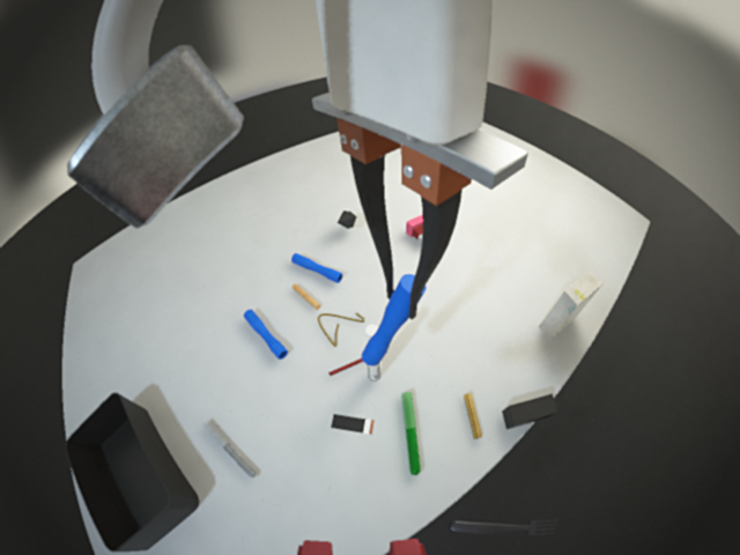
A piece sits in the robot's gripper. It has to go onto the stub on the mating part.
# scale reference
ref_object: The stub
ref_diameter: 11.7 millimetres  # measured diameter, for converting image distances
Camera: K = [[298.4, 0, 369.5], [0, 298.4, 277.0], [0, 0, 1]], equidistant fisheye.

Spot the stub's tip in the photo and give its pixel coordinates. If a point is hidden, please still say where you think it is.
[372, 329]
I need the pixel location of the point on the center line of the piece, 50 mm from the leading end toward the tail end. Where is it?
[391, 323]
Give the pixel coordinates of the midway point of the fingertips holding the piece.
[401, 307]
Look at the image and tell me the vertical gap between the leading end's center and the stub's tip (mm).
9.5 mm
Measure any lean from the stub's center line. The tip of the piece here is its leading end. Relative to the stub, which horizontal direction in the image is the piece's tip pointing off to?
Left
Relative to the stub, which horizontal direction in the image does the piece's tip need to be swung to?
Right
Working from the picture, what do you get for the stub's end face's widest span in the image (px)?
13 px
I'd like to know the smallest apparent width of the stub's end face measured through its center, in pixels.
11 px
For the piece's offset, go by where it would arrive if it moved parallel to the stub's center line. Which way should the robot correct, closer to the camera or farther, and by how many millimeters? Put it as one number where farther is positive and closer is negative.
+32.2 mm
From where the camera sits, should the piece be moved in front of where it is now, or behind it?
behind
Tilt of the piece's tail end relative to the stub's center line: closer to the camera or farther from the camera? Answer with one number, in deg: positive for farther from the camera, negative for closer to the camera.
+5.1
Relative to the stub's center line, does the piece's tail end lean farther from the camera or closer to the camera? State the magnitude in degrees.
Farther, 5.1°
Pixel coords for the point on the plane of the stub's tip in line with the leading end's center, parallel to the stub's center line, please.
[371, 361]
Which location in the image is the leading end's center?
[371, 357]
